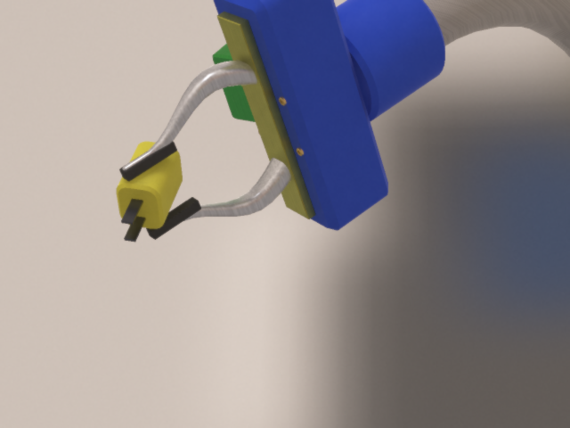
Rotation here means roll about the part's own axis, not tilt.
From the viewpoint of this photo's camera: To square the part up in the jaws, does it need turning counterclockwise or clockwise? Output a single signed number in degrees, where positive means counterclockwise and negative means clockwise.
+16.8
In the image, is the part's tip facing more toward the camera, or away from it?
toward
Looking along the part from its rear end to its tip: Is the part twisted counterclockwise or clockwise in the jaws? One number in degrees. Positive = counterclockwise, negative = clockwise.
+16.8
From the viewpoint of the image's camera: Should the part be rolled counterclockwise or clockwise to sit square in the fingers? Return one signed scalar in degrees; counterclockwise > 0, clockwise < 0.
+16.8
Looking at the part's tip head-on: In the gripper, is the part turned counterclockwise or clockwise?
clockwise
